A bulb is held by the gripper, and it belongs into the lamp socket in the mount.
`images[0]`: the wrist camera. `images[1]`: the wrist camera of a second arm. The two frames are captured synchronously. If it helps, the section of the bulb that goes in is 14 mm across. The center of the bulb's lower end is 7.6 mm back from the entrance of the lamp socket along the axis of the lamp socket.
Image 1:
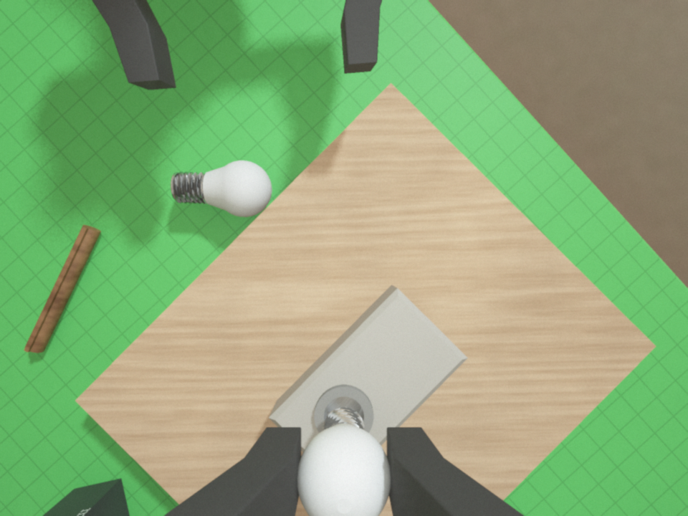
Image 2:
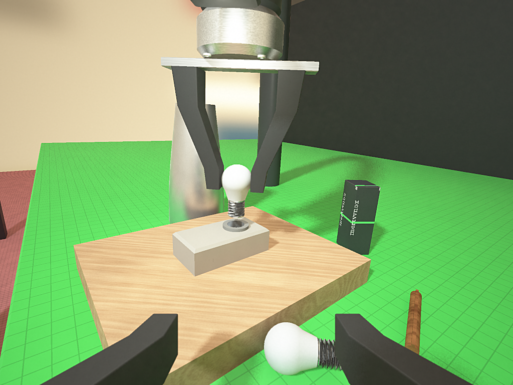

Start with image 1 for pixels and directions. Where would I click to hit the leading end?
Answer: (343, 426)
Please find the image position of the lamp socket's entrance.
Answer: (343, 416)
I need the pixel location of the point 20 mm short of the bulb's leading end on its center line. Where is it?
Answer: (343, 457)
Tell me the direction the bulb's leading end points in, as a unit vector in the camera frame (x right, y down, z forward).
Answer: [0.00, 0.00, 1.00]
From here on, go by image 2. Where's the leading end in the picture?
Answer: (236, 215)
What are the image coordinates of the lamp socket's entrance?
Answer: (235, 223)
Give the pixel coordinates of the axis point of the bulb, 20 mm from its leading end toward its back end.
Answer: (236, 191)
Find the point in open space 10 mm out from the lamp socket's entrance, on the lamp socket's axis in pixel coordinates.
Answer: (236, 212)
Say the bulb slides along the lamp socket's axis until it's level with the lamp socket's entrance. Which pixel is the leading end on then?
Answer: (235, 223)
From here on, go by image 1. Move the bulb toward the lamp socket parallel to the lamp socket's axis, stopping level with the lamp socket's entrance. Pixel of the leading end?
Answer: (343, 416)
